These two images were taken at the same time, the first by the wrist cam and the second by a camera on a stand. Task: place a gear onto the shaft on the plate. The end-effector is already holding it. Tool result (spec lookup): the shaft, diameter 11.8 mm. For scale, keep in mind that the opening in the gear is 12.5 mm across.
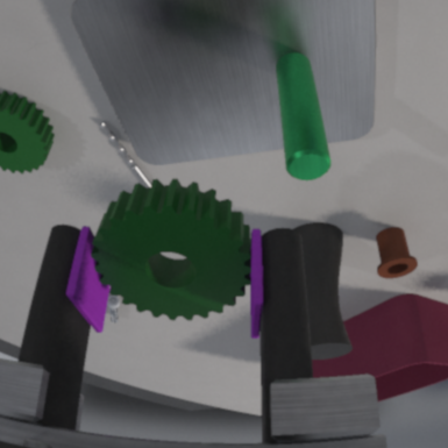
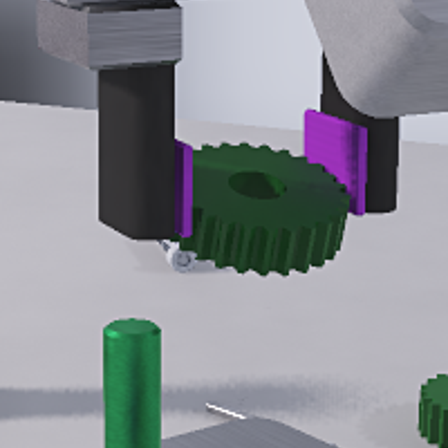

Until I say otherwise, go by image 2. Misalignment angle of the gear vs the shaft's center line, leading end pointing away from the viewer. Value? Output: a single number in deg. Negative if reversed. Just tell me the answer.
14

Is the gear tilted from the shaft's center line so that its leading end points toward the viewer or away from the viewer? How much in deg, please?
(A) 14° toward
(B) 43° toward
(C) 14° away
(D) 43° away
C

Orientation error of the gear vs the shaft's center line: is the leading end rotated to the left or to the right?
left

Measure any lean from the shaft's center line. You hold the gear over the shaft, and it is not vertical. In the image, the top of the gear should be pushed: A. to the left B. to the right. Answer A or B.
A

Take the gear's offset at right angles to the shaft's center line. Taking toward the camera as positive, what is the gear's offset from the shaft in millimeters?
-27.7 mm

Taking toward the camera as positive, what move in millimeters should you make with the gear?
27.7 mm

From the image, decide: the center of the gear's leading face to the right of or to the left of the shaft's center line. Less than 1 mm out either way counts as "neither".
right

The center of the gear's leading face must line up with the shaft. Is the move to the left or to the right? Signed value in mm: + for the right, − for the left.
-24.3

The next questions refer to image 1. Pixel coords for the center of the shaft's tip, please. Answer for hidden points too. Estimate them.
(308, 167)

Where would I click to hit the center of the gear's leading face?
(175, 241)

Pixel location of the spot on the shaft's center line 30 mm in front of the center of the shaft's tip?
(322, 273)

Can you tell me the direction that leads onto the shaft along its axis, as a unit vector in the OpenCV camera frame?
[0.00, -0.74, 0.68]

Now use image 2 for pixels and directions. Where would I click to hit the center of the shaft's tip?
(132, 326)

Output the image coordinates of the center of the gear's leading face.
(249, 228)

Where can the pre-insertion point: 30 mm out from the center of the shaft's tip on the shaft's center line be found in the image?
(131, 180)

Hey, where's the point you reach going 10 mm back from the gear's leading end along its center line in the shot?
(256, 187)

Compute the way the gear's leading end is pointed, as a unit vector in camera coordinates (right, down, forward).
[-0.12, 0.84, 0.52]

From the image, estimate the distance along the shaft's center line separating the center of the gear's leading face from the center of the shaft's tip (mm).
13.2

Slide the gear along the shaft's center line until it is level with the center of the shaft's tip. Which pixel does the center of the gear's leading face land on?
(248, 287)

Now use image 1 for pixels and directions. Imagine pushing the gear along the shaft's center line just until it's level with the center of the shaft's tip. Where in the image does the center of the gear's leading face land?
(180, 201)

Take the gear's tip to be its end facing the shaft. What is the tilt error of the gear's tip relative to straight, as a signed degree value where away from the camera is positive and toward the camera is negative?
+16°

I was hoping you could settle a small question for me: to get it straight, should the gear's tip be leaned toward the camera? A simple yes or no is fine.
Yes
